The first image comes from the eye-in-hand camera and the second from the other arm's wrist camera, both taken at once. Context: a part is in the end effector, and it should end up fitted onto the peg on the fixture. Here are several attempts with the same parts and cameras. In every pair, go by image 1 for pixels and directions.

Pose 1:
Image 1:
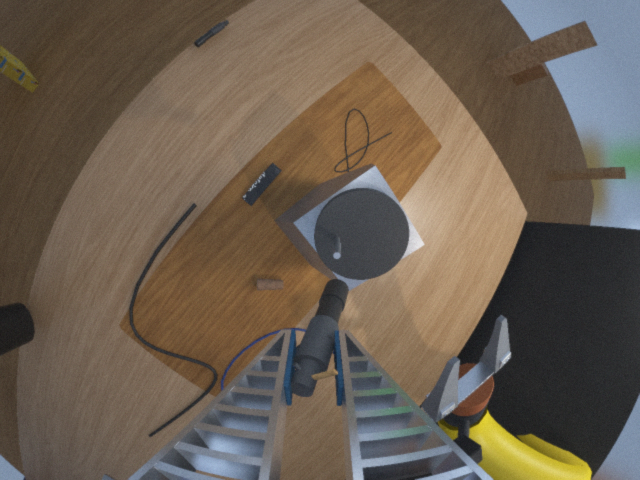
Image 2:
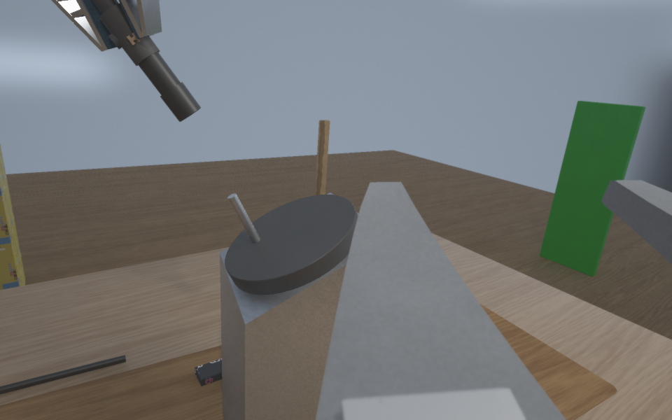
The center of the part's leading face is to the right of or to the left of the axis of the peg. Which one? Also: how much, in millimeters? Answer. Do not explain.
0 mm
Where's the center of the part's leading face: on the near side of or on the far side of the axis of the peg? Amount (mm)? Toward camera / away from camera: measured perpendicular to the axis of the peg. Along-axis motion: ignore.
2 mm to the near side
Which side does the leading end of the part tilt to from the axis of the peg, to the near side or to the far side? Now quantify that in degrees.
1° to the near side
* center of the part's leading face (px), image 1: [336, 288]
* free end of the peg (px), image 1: [336, 255]

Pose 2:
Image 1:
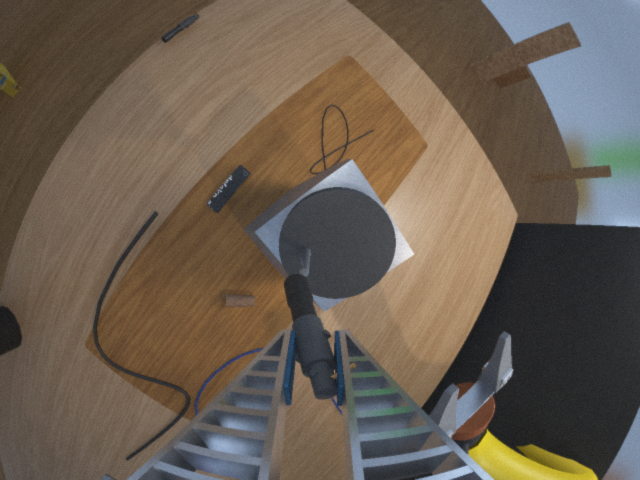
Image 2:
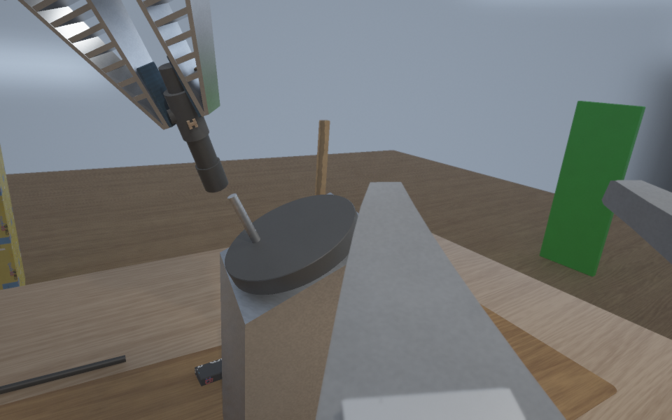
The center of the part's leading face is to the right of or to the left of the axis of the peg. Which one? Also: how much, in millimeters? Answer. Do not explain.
4 mm left
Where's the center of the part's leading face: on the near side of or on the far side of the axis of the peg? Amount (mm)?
2 mm to the far side
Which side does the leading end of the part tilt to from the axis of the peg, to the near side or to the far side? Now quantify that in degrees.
5° to the near side
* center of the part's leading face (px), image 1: [295, 283]
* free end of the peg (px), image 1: [304, 272]

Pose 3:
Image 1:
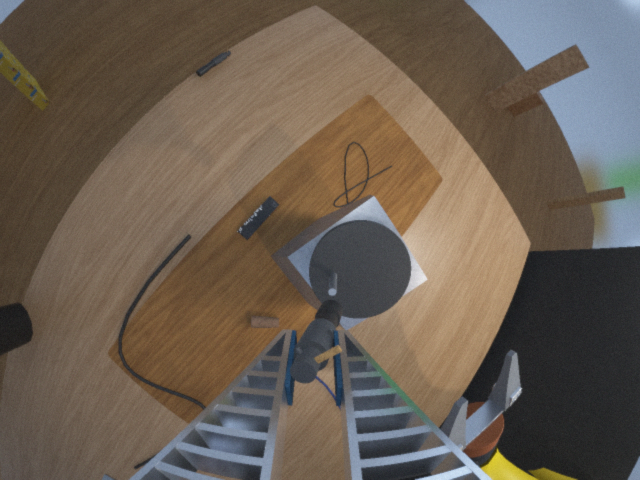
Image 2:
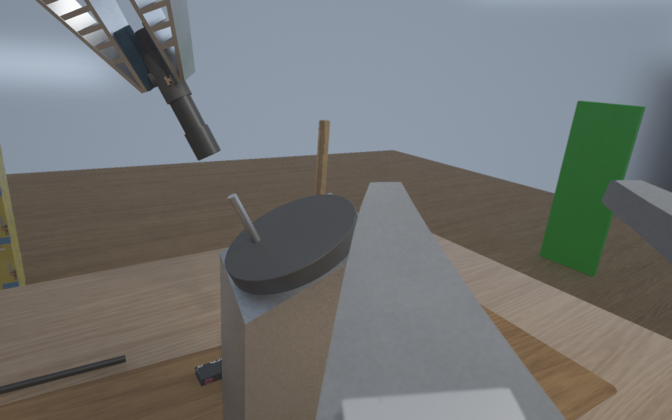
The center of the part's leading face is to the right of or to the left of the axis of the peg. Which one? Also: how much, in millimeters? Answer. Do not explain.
0 mm
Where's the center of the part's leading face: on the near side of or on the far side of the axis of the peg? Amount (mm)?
0 mm
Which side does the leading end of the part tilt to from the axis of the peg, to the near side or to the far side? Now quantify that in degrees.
10° to the far side
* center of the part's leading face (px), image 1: [331, 310]
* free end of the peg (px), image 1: [332, 292]
